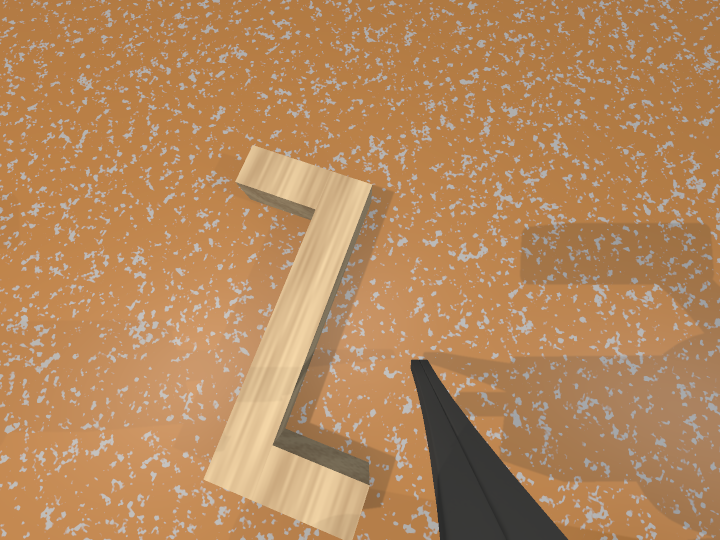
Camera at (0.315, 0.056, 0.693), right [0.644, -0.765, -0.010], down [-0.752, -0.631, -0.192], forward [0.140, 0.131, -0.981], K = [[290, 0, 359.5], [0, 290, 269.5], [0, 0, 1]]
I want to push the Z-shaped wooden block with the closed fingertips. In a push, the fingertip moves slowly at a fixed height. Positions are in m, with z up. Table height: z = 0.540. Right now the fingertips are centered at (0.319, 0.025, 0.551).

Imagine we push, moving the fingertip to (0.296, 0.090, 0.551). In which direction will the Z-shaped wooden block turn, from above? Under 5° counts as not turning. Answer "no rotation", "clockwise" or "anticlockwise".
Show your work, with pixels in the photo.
The push goes from (418, 363) to (283, 311).
In the photo, it goes mostly left.
The center of mass is at (300, 318).
The push's line passes through the center of mass.
Pushing left, through the center of mass, slides it with almost no turn.
Answer: no rotation
